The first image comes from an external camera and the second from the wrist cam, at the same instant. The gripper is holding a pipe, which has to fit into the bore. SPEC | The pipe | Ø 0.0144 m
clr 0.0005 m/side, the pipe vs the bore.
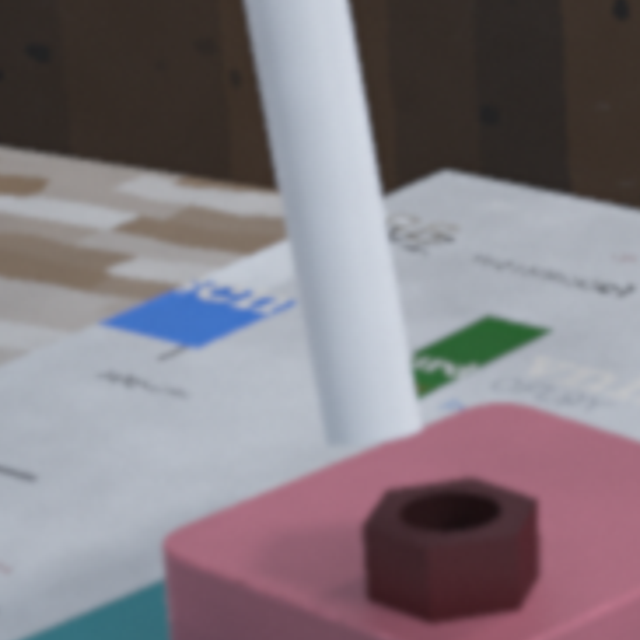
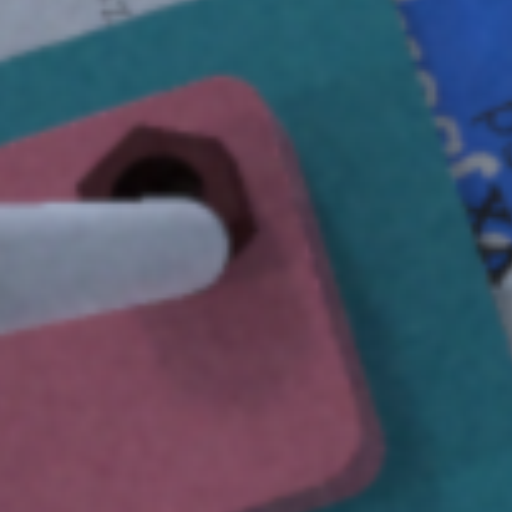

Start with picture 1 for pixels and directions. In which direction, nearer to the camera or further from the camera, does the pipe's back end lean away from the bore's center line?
Further
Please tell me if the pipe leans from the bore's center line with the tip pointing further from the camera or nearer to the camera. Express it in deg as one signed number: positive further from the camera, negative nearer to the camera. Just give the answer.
-14
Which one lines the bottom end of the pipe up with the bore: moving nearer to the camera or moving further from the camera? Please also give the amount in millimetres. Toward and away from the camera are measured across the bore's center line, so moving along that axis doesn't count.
6.5 mm nearer
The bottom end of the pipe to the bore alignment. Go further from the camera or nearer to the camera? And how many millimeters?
6.5 mm nearer
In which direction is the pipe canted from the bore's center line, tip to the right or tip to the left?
Right
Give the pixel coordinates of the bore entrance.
(450, 511)
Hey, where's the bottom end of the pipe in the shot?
(373, 436)
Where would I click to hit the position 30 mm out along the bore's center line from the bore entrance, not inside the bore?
(440, 321)
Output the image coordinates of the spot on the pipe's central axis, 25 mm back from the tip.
(343, 269)
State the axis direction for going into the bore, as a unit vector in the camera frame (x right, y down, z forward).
[0.01, 0.88, 0.47]
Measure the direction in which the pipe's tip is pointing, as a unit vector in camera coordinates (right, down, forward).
[0.15, 0.96, 0.25]
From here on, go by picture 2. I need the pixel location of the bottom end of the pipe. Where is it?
(180, 247)
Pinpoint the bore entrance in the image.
(157, 199)
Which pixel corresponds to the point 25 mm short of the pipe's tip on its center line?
(130, 253)
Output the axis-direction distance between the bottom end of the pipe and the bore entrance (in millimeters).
10.1
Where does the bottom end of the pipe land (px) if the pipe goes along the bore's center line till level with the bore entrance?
(197, 262)
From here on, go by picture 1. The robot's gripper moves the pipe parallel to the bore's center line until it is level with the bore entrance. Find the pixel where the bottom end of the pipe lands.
(377, 498)
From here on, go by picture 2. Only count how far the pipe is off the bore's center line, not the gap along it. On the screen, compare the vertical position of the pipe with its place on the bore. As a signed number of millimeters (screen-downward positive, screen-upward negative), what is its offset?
+10.3 mm
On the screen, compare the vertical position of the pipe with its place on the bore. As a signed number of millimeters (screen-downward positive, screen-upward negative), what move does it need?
-10.3 mm
